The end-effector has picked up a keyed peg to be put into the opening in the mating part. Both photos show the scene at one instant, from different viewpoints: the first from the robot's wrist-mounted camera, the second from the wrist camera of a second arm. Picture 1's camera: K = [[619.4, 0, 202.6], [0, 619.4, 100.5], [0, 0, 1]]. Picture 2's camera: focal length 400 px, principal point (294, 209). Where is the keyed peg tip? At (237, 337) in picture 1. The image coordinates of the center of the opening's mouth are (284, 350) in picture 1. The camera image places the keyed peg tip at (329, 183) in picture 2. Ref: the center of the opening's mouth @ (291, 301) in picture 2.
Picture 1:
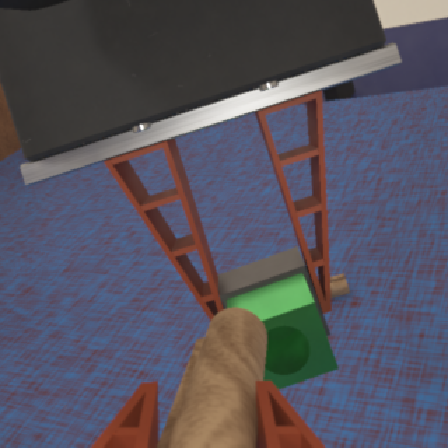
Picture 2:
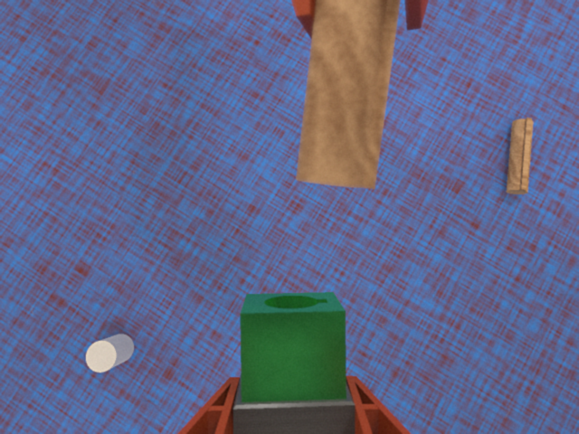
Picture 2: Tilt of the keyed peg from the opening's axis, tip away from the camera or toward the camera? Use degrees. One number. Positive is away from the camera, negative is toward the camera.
6
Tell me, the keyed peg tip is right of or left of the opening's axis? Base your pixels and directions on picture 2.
right
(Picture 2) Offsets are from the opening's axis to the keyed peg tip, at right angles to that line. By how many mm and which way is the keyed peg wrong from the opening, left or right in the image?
7.7 mm right
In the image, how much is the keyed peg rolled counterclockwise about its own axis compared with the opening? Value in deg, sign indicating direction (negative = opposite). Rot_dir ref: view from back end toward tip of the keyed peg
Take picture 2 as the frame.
-3
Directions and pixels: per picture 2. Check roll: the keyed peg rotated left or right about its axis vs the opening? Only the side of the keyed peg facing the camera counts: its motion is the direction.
left
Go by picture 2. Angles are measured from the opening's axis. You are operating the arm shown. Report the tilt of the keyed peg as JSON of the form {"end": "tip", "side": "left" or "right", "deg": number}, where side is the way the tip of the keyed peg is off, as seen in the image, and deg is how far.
{"end": "tip", "side": "left", "deg": 7}
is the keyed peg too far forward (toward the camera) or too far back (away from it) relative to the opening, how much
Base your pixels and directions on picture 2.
too far forward, 19.2 mm
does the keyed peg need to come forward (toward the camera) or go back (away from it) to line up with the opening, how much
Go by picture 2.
back, 19.2 mm
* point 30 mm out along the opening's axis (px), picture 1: (304, 430)
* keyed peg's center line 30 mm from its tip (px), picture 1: (217, 423)
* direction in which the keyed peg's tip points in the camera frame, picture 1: [0.15, -0.05, 0.99]
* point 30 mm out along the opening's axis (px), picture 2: (289, 168)
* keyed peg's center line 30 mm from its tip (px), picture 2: (350, 6)
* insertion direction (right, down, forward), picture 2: [0.01, 1.00, 0.01]
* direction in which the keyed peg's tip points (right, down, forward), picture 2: [-0.11, 0.99, 0.11]
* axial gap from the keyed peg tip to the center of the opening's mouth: 25.6 mm
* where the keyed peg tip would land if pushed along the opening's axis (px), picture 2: (330, 327)
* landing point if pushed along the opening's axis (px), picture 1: (231, 284)
